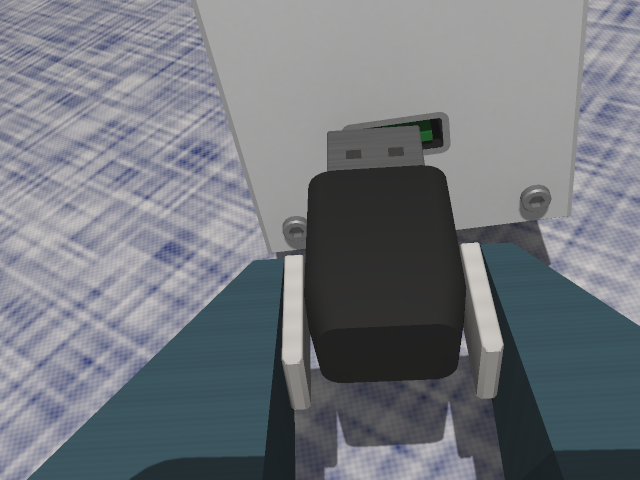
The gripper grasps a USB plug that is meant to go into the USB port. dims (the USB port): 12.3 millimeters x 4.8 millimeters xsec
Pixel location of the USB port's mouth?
(396, 138)

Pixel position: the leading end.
(373, 141)

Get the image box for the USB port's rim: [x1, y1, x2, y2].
[347, 117, 443, 159]

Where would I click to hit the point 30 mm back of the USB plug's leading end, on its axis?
(385, 311)

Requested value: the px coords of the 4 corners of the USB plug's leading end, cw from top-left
(327, 130), (419, 124), (418, 152), (329, 157)

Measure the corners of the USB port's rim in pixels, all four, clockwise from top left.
(347, 130), (441, 117), (443, 146), (352, 159)

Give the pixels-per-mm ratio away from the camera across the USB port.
6.2

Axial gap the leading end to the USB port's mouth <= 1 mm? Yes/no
Yes

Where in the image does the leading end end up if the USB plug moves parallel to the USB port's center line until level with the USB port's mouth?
(373, 140)

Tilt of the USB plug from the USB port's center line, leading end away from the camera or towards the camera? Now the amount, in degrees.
Away, 1 deg

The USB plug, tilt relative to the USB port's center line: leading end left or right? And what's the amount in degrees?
Right, 1 deg

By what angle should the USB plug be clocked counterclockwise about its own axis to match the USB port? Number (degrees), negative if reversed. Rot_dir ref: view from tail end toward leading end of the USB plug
5

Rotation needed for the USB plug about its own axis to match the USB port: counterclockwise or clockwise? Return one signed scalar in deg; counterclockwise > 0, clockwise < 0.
5
